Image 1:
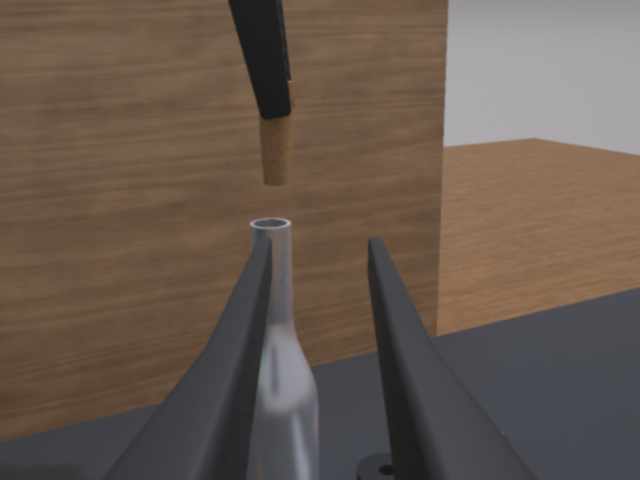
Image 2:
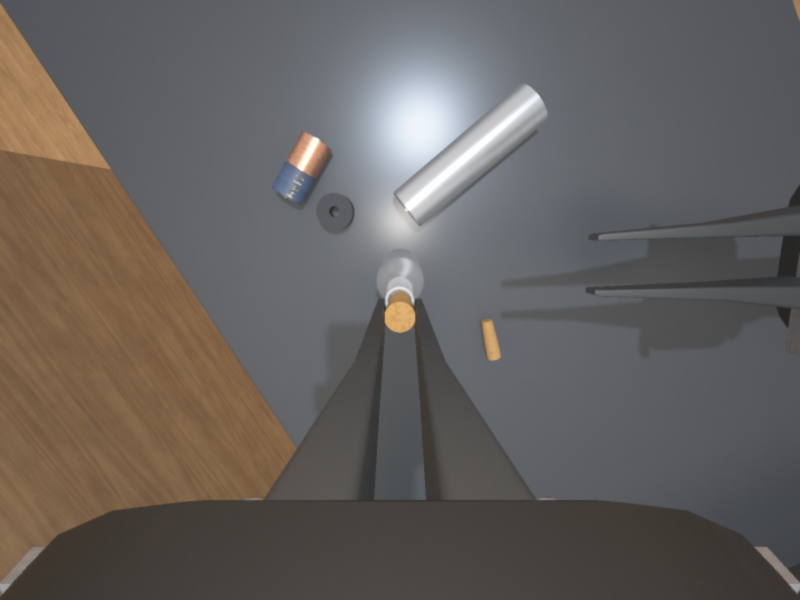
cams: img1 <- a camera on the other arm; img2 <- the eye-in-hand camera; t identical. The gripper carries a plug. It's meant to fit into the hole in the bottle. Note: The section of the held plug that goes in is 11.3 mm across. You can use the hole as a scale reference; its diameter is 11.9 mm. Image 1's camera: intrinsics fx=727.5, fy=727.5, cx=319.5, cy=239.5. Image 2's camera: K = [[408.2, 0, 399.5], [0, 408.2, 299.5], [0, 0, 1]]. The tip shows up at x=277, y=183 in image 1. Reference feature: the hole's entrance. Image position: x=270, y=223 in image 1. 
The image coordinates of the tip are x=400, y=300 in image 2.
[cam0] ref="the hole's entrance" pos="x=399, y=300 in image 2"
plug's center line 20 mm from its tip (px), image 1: x=276, y=125
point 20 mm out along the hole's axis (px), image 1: x=268, y=167
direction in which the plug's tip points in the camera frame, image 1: [0.00, 0.96, 0.27]
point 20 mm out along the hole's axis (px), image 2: x=399, y=309
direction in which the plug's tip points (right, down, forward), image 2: [0.01, -0.18, 0.98]
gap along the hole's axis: 14.4 mm
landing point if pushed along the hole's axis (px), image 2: x=400, y=295
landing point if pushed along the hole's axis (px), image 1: x=278, y=223

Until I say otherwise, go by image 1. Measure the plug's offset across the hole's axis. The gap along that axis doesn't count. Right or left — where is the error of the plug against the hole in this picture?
Right

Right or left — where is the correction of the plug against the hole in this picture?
Left

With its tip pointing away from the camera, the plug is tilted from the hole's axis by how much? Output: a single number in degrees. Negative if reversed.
-0.3

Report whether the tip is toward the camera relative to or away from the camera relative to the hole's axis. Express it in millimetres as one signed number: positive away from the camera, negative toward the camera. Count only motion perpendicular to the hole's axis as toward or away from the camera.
-0.9

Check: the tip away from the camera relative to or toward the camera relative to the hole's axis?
toward

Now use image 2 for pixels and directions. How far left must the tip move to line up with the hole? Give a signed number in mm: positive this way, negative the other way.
0.6

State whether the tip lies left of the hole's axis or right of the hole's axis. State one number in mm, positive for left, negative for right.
-0.6
